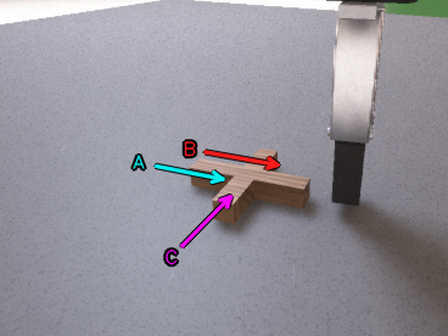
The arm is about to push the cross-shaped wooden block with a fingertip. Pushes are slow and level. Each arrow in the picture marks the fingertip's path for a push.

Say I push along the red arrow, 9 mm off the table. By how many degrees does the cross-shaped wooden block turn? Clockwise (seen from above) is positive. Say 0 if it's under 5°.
34
